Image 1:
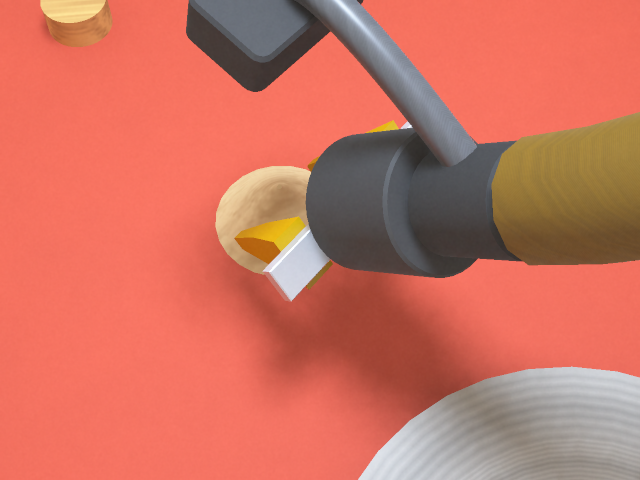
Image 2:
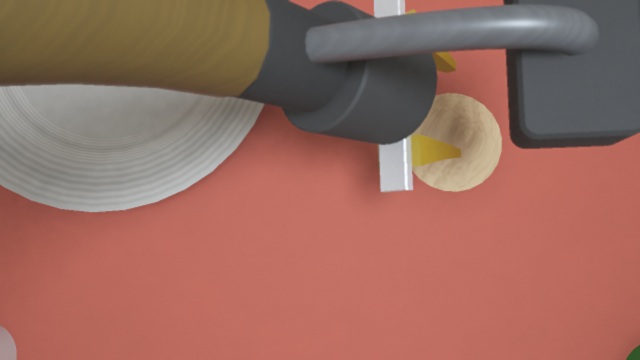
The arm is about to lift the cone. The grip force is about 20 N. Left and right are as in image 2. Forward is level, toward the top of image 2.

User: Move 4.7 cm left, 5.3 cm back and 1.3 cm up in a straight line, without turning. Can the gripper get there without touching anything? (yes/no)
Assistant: yes
